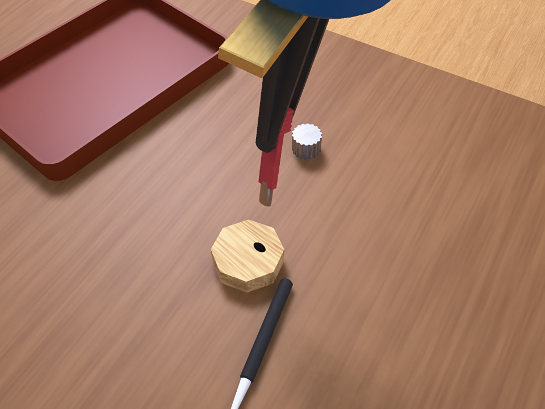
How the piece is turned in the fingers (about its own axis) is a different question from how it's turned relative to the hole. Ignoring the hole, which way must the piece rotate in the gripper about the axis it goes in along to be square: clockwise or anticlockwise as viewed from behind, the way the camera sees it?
anticlockwise

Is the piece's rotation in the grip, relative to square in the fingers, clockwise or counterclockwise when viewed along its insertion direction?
Clockwise

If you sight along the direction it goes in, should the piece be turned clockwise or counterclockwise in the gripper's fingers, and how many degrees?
Counterclockwise, 19 degrees

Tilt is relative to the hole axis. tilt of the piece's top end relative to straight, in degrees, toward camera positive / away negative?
-16°

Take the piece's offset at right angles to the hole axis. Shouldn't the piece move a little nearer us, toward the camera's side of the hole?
No

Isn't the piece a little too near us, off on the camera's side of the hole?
Yes

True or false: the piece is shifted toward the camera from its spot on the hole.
True

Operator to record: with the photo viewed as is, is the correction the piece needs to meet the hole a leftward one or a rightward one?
Leftward

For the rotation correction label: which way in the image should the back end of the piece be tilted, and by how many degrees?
Left, 7°
